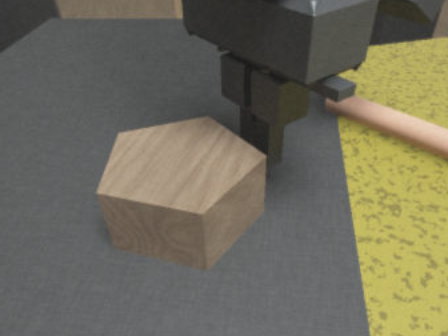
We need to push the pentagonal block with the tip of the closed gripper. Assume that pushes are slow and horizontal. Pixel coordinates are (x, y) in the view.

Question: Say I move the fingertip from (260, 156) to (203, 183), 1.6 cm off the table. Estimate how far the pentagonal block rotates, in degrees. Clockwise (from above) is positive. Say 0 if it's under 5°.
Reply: 0
